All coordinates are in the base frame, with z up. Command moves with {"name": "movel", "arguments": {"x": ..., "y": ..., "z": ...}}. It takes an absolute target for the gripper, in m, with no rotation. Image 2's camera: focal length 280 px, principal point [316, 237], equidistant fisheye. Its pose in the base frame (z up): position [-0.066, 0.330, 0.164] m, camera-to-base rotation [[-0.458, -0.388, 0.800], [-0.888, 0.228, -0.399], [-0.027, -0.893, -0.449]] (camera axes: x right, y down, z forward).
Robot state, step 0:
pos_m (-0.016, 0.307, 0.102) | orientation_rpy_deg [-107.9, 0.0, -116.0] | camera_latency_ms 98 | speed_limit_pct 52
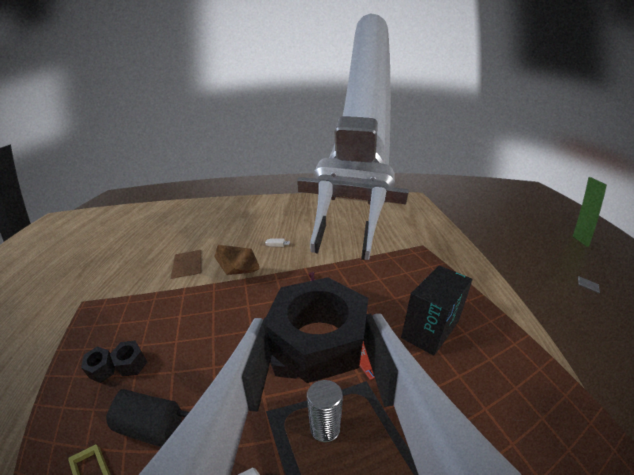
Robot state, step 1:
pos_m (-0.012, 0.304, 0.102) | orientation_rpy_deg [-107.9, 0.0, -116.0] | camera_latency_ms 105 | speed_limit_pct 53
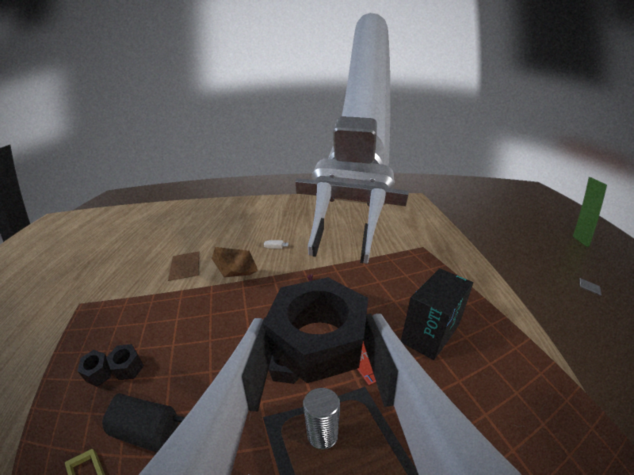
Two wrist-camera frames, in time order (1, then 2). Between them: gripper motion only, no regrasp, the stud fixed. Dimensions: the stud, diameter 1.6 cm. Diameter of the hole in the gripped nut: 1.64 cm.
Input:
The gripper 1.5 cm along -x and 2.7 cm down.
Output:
{"name": "movel", "arguments": {"x": -0.027, "y": 0.304, "z": 0.075}}

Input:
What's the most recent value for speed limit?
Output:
53%

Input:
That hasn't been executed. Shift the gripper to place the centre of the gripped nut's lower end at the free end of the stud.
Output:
{"name": "movel", "arguments": {"x": -0.007, "y": 0.301, "z": 0.057}}

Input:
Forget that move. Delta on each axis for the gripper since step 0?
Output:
(0.004, -0.003, 0.000)
